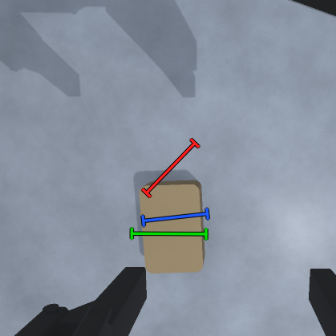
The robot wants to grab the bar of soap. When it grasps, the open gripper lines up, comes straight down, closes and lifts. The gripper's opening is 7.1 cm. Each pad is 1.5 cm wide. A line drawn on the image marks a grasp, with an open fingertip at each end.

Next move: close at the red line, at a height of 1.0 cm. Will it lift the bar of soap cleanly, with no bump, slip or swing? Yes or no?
No
